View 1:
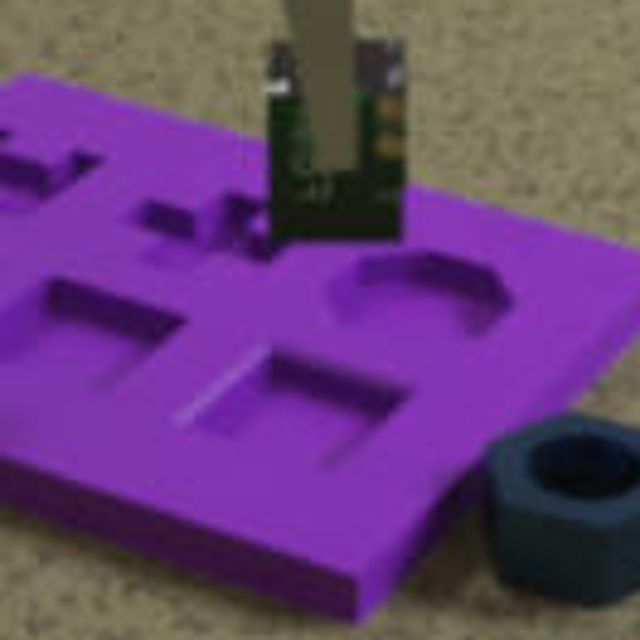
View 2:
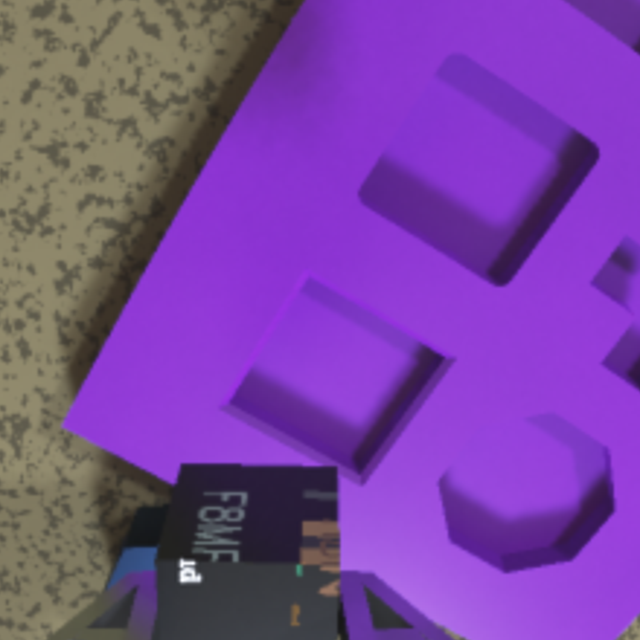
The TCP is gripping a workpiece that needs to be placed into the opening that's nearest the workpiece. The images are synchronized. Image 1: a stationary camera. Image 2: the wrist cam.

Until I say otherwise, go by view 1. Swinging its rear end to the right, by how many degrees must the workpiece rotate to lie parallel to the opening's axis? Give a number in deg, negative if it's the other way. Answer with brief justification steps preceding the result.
Leading end at [336, 212]
10 mm back along its center line: [336, 159]
If it were straight, that would be at [338, 159]
The difference has a component of 1.7 px to the left
At about 6.04 px/mm, that's 1.7 / 6.04 = 0.3 mm
Its rear end leans asin(0.3 / 10) = 2° that way, so its leading end points to the right
So: 2
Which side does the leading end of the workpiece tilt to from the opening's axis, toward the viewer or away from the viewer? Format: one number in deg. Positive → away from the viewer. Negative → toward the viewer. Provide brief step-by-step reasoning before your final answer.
Leading end at [336, 212]
10 mm back along its center line: [336, 159]
If it were straight, that would be at [338, 159]
The difference has a component of 0.2 px away from the viewer
At about 2.8 px/mm, that's 0.2 / 2.8 = 0.1 mm
Its rear end leans asin(0.1 / 10) = 1° that way, so its leading end points toward the viewer
So: -1
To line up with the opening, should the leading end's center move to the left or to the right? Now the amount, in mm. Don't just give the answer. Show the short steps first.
Leading end at [336, 212], opening at [298, 404]
Gap along the axis ≈ 45.0 mm
Pushed straight in, it lands at [328, 439]
Its miss has a component of 31.4 px to the right
Scale that way ≈ 5.73 px/mm
Offset = 31.4 / 5.73 = 5.5 mm
So: Left, 5.5 mm
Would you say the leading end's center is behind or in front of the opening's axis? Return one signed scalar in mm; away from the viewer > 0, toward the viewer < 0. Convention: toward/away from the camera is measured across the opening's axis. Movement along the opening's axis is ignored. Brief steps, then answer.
View 1: leading end at [336, 212], opening at [298, 404]
View 2: leading end at [259, 532], opening at [335, 382]
Let g be the gap along the axis, d the offset away from view 1's camera, and s the offset to the right in view 1
s ≈ 5.5 mm
In view 1 it looks 32.1 mm out along the axis: 0.85 g + 0.53 d = 32.1
In view 2 it looks -11.4 mm across the axis (right is positive): 1.0 d - 0.05 s = -11.4
Solving: g = 44.7 mm, d = -11.1 mm
So: -11.1
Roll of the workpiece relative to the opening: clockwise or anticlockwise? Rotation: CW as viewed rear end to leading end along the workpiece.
Anticlockwise
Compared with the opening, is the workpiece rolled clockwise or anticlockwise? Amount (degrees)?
Anticlockwise, 30 degrees
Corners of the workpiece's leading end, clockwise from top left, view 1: [269, 181], [402, 181], [405, 244], [268, 245]
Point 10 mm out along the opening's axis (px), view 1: [299, 355]
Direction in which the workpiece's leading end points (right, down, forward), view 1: [-0.05, 0.90, 0.44]
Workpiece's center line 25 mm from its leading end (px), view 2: [248, 629]
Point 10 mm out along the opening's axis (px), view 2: [336, 405]
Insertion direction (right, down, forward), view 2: [0.07, -0.55, 0.83]
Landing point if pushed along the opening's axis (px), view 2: [274, 407]
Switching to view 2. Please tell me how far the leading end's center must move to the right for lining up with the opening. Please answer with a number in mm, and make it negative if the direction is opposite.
11.0
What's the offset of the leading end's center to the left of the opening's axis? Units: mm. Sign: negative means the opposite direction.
11.0
